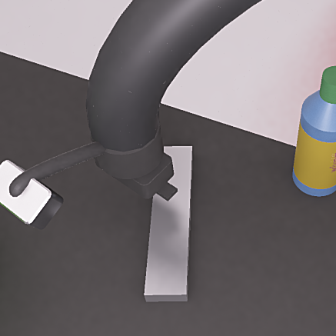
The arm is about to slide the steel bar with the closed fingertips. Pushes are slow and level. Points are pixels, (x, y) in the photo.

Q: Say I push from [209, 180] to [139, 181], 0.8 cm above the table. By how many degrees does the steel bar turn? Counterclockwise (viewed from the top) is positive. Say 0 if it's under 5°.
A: 34
